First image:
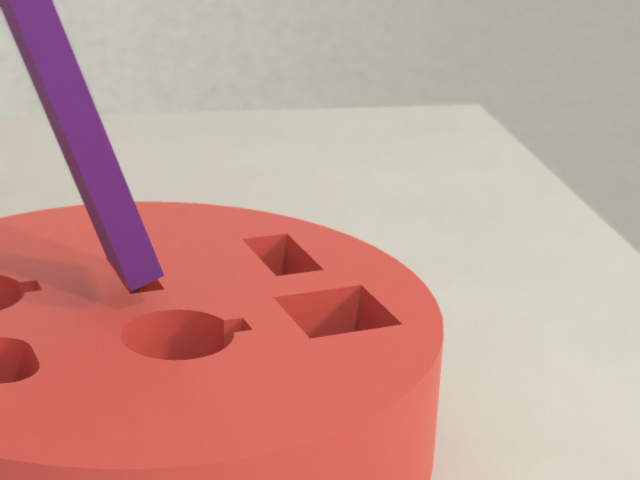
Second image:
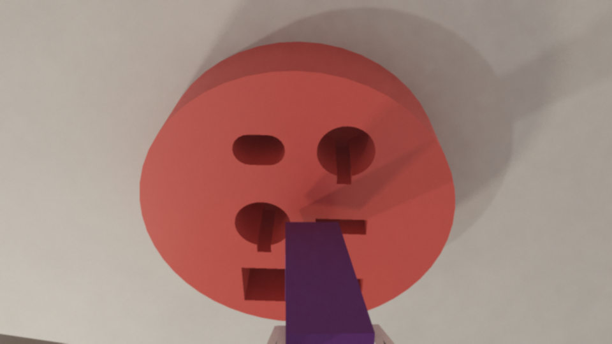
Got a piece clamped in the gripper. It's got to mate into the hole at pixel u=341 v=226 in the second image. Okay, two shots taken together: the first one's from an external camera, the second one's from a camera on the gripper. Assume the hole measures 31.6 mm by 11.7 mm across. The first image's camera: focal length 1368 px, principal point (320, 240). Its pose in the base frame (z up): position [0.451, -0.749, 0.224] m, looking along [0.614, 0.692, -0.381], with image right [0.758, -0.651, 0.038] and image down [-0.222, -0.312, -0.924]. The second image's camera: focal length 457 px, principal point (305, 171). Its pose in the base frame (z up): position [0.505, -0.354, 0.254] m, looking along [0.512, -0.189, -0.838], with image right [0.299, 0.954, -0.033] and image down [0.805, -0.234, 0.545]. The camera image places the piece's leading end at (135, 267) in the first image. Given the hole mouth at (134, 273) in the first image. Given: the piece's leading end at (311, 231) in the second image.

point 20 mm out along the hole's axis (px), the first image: (133, 217)
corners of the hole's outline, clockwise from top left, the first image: (105, 257), (138, 253), (164, 289), (130, 294)
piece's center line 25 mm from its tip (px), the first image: (106, 199)
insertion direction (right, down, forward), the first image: [-0.04, 0.92, 0.38]
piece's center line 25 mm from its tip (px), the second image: (314, 247)
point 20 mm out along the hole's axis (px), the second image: (342, 249)
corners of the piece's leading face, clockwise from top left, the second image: (285, 222), (338, 221), (337, 239), (285, 240)
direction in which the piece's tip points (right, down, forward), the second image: [-0.04, -0.24, 0.97]
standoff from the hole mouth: 10.1 mm
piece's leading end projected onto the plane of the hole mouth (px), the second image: (312, 220)
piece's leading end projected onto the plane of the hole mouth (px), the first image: (135, 296)

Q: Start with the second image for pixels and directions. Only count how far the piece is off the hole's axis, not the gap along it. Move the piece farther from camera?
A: Yes

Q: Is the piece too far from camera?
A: No

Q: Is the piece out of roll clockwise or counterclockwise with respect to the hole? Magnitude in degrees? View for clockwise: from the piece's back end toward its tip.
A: 0°

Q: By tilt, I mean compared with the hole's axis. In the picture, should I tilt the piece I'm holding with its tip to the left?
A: No

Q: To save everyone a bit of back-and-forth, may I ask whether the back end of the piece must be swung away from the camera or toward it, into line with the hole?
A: Away

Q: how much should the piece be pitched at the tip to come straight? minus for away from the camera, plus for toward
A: +19°

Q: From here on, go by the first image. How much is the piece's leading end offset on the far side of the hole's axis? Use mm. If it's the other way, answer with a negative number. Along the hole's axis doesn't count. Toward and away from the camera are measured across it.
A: -18.5

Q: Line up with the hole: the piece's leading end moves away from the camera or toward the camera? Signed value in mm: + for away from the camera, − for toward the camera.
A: 18.5

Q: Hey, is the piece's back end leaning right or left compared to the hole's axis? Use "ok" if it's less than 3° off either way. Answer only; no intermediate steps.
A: left
